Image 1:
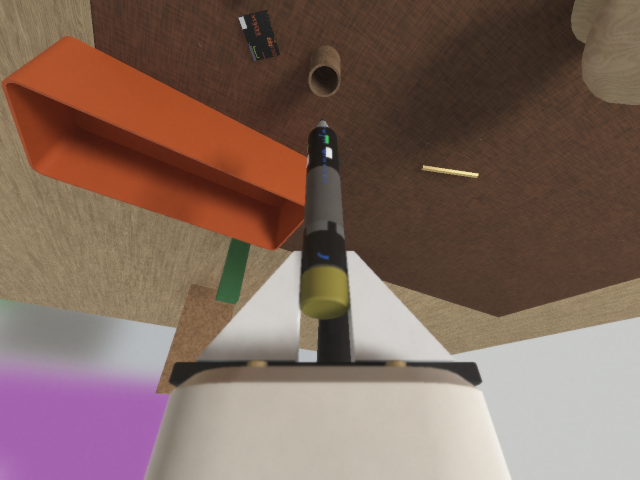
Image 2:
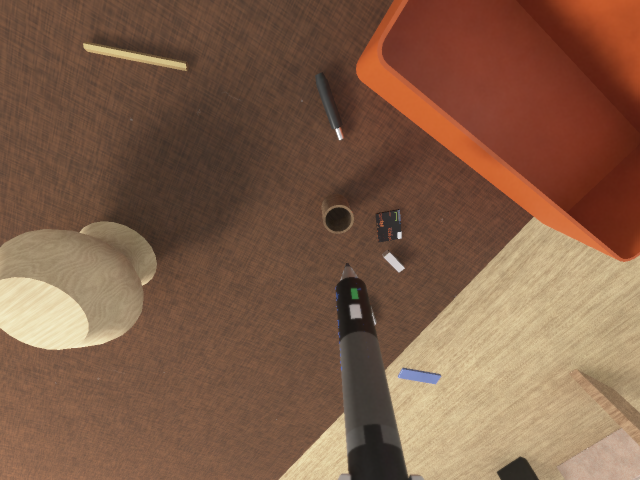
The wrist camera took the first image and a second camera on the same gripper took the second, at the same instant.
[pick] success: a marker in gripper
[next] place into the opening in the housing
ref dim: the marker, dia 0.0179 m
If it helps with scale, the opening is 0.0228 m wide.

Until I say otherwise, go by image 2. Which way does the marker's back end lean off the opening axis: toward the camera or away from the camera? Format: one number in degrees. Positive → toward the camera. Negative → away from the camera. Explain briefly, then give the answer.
If it were straight, the marker would be seen about 31° from end-on
It's seen about 36° from end-on
Its back end leans 36 - 31 = 5° away from the camera, so its leading end points toward the camera
Answer: -5

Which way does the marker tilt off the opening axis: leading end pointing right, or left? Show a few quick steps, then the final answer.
Leading end at (347, 263)
50 mm back along its center line: (355, 321)
If it were straight, that would be at (359, 315)
The difference has a component of 5.6 px left
At about 2.01 px/mm, that's 5.6 / 2.01 = 2.8 mm
Its back end leans asin(2.8 / 50) = 3° that way, so its leading end points right
Answer: Right

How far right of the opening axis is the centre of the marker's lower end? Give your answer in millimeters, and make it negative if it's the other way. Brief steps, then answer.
Leading end at (347, 263), opening at (338, 219)
Gap along the axis ≈ 65.4 mm
Pushed straight in, it lands at (338, 226)
Its miss has a component of 1.9 px left
Scale that way ≈ 1.15 px/mm
Offset = 1.9 / 1.15 = 1.7 mm
Answer: -1.7

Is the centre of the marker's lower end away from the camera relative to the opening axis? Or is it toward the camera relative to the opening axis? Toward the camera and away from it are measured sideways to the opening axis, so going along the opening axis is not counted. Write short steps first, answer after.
Image 2: leading end at (347, 263), opening at (338, 219)
Image 1: leading end at (322, 119), opening at (324, 81)
Let g be the gap along the axis, d the offset away from image 2's camera, and s the offset to the right in image 2
s ≈ -1.7 mm
In image 2 it looks 29.7 mm out along the axis: 0.37 g + 0.93 d + 0.01 s = 29.7
In image 1 it looks 22.6 mm out along the axis: 0.43 g - 0.86 d + 0.28 s = 22.6
Solving: g = 65.5 mm, d = 5.9 mm
Answer: Away

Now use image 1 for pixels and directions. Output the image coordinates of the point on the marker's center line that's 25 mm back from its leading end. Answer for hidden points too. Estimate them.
(322, 139)

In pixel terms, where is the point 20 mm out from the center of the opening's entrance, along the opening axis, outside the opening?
(323, 93)

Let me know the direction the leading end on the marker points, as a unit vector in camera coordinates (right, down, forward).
[0.00, -0.77, 0.63]

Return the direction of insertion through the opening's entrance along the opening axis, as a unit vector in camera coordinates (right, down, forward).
[0.03, -0.82, 0.57]

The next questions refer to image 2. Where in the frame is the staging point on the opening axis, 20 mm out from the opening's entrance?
(340, 228)

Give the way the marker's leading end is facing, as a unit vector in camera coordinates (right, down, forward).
[0.00, -0.50, 0.86]

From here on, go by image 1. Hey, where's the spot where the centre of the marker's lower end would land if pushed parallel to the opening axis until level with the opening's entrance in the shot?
(324, 73)

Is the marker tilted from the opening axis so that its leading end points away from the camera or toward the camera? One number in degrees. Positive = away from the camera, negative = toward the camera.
5
